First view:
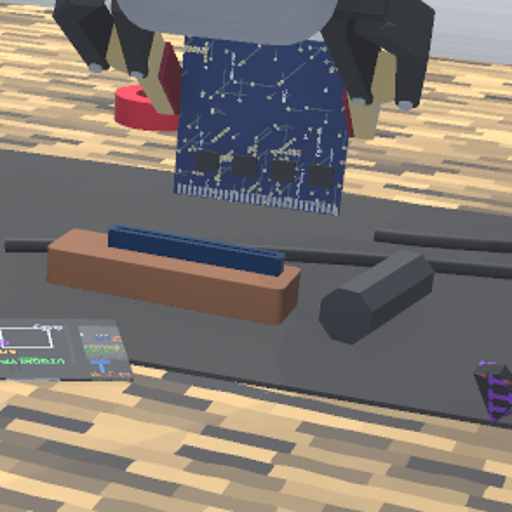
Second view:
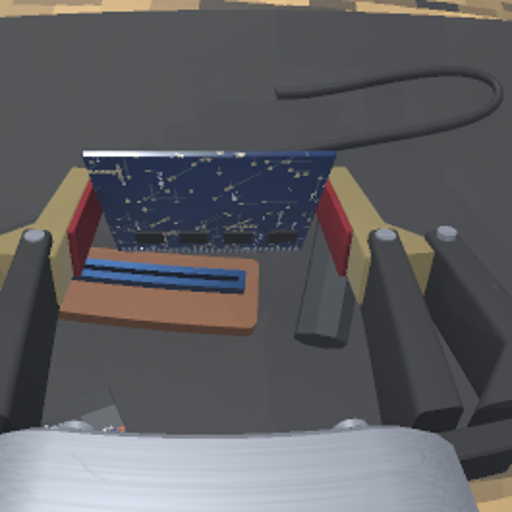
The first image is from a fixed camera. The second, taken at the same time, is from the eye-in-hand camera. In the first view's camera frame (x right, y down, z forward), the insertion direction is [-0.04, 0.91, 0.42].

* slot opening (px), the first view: (195, 241)
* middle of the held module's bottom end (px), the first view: (255, 204)
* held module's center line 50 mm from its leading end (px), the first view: (268, 67)
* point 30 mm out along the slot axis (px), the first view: (202, 162)
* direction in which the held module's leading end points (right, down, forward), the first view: [-0.04, 0.91, 0.42]
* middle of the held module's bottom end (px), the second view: (209, 250)
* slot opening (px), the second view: (153, 273)
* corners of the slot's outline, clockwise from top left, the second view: (73, 262), (237, 276), (237, 281), (72, 268)
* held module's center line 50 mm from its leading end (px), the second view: (209, 177)
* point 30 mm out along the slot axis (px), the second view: (144, 241)
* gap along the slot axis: 17 mm
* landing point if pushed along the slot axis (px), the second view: (209, 267)
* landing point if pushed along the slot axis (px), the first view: (250, 247)
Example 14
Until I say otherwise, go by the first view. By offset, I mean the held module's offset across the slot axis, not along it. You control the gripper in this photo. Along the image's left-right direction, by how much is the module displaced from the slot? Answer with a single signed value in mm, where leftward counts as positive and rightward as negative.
-21 mm
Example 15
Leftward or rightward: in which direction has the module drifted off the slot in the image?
Rightward
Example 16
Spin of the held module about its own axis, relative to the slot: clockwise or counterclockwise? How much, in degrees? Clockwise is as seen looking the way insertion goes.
counterclockwise, 4°
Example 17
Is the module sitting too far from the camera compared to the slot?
No
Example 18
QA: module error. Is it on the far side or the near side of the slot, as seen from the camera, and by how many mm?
Near side, 2 mm
